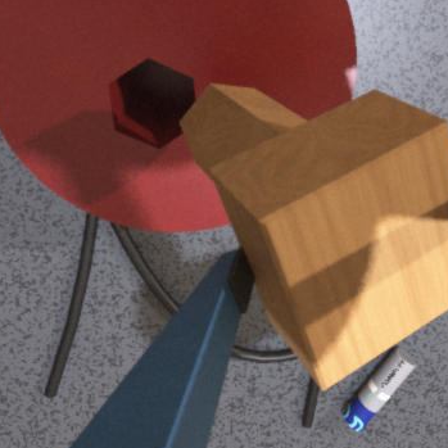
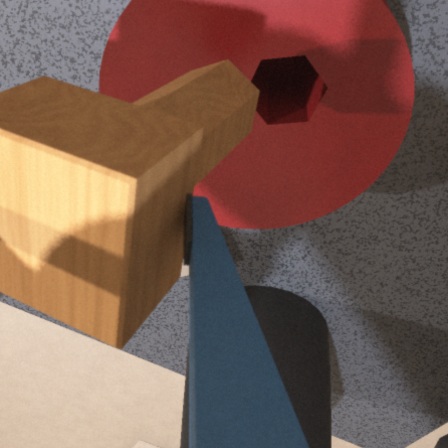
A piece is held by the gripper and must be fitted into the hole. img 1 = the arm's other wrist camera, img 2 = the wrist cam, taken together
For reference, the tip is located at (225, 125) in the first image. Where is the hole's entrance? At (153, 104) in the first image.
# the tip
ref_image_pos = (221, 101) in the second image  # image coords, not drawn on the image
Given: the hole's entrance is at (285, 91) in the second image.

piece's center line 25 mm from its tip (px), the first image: (250, 146)
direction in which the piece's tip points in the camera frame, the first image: [-0.48, -0.25, 0.84]
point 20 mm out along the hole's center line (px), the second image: (286, 112)
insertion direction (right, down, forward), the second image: [0.12, -0.59, 0.80]
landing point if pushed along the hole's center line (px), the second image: (227, 65)
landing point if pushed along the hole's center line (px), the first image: (227, 101)
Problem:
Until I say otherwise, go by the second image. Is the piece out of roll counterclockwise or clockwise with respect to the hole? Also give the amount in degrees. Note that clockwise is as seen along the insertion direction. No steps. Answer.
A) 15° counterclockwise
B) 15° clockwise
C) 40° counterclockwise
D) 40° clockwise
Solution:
A
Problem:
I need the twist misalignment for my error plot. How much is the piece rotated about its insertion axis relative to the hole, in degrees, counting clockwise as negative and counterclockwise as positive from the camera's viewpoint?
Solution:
15°
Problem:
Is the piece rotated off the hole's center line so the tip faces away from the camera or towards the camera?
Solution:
away
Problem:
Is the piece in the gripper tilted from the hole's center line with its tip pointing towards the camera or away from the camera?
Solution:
away
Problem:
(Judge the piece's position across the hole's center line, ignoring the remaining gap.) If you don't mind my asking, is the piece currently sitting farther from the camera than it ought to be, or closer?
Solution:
closer
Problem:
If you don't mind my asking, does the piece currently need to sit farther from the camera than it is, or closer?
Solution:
farther
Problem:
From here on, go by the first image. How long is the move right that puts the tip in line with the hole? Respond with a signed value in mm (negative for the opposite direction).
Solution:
-28
